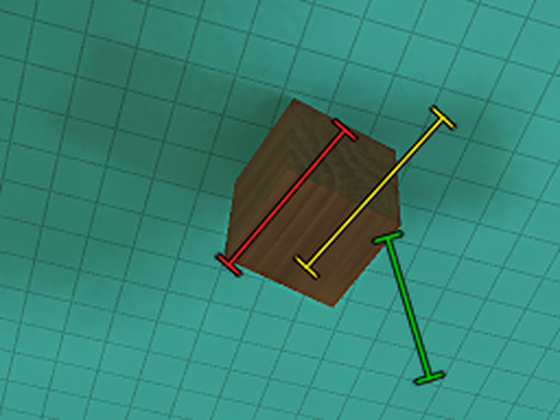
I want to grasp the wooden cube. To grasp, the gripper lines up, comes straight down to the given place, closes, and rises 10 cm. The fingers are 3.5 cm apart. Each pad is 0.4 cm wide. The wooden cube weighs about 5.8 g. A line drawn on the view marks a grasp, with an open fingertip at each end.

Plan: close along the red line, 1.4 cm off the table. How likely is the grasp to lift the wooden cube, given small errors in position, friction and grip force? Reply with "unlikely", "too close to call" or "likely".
likely
